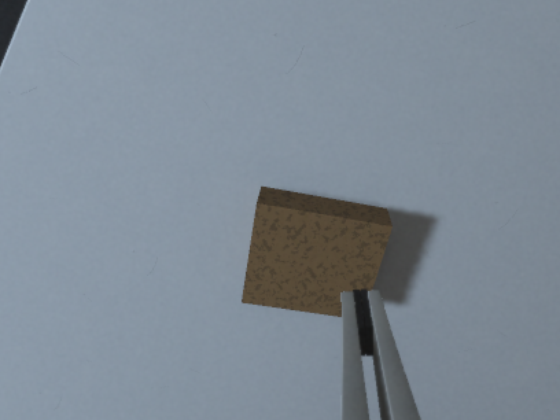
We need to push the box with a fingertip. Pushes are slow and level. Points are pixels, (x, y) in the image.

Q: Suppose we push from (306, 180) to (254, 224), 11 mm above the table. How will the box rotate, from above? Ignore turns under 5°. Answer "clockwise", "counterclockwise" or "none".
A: counterclockwise
